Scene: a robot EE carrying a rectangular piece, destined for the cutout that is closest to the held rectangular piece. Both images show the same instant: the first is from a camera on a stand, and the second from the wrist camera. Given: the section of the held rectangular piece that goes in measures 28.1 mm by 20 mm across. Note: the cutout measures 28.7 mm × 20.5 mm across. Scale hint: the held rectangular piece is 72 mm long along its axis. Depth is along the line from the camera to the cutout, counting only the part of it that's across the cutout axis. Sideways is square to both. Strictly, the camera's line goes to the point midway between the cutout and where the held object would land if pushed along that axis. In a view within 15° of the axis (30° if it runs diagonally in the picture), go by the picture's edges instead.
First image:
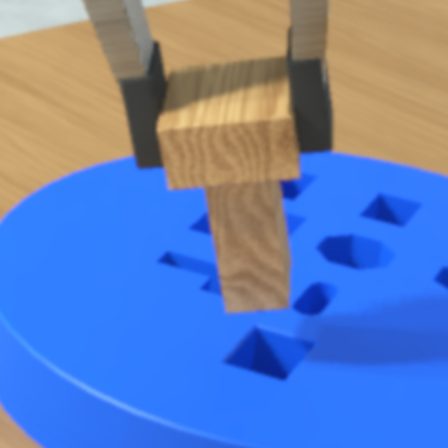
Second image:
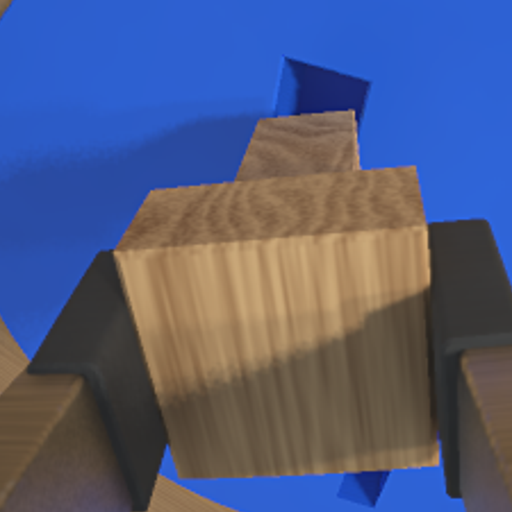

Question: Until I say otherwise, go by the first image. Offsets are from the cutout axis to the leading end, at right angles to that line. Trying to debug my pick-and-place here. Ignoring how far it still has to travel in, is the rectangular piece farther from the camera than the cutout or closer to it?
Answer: Farther
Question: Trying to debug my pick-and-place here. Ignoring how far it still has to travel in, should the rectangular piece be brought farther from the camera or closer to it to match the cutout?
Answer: Closer
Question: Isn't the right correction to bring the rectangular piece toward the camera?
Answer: Yes
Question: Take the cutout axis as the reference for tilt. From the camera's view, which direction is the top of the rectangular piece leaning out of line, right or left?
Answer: Left
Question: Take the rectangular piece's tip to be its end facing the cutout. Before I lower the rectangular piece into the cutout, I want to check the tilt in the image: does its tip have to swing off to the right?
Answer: No
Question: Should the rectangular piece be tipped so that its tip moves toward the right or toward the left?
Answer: Its tip should move toward the left.
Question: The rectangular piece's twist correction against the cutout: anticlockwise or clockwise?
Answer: The twist correction is clockwise.
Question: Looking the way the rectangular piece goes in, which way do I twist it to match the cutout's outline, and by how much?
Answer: Clockwise, 19.0°
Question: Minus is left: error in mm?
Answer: -5.6 mm
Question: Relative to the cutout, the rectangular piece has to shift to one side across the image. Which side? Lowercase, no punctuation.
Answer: right
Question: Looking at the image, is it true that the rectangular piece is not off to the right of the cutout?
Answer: Yes
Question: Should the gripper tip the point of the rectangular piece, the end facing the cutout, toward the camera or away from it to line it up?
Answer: Toward the camera
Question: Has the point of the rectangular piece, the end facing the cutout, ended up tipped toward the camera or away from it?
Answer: Away from it
